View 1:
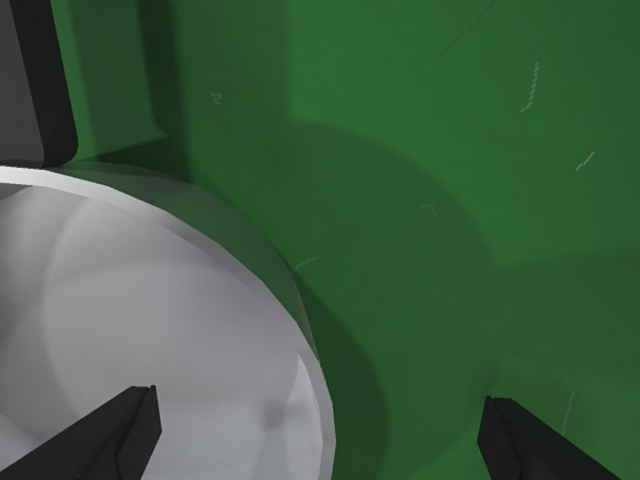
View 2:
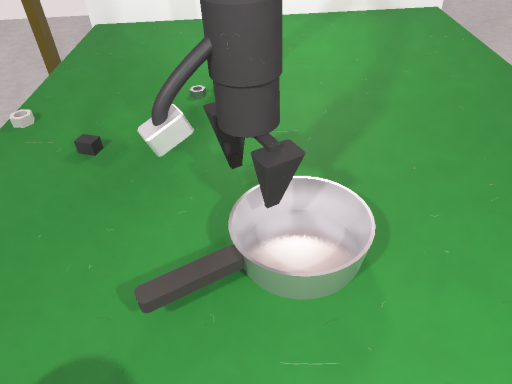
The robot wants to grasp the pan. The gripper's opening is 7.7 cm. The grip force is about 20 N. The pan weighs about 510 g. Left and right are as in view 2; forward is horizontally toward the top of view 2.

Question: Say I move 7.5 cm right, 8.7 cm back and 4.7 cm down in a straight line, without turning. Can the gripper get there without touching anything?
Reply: No
